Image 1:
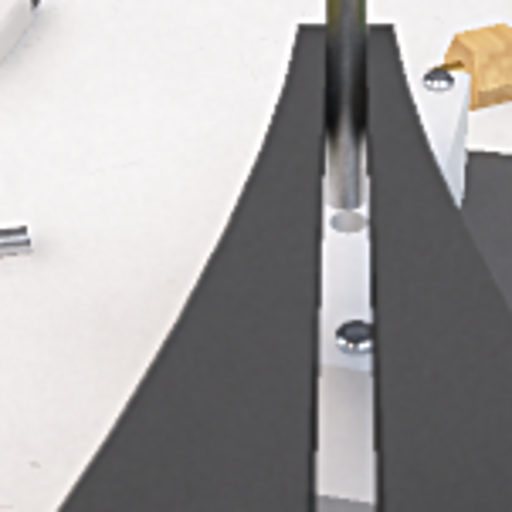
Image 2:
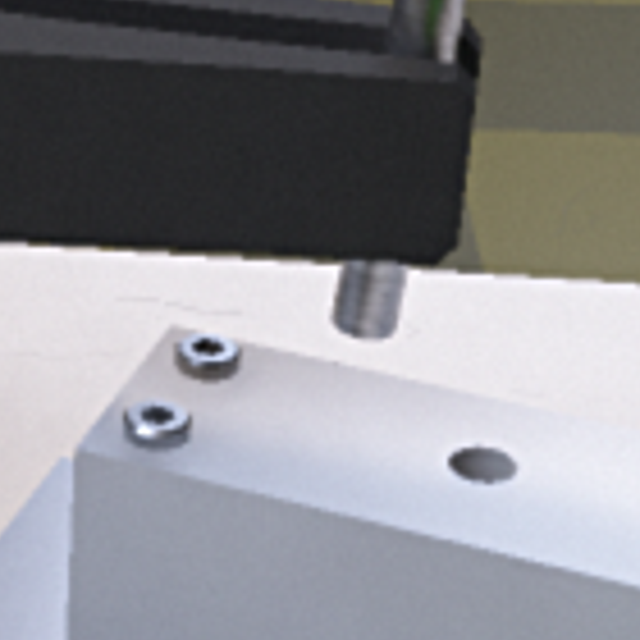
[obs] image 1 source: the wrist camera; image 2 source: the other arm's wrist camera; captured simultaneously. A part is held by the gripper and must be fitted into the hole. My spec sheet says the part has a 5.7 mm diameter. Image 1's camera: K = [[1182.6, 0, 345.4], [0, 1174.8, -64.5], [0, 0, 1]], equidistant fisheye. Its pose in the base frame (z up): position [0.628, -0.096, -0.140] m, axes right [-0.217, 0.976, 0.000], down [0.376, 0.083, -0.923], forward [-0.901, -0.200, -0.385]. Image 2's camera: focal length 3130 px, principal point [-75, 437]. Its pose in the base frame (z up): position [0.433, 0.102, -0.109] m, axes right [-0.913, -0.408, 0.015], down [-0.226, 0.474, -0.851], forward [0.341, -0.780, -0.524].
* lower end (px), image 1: [345, 200]
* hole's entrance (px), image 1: [348, 222]
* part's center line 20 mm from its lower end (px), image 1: [345, 75]
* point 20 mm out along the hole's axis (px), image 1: [348, 115]
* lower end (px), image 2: [363, 323]
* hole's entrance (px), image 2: [483, 465]
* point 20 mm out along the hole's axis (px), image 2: [509, 260]
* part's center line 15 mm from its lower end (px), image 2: [395, 167]
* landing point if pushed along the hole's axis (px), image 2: [350, 446]
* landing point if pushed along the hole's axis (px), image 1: [345, 266]
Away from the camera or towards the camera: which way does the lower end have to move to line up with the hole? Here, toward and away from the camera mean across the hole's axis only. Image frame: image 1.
away
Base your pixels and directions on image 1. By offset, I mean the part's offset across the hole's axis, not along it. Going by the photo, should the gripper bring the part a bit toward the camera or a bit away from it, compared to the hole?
A bit away from the camera, 11.4 mm.
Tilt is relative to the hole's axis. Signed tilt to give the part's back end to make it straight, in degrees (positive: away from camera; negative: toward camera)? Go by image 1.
-5°
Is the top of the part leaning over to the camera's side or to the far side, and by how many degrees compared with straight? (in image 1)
To the far side, 5 degrees.
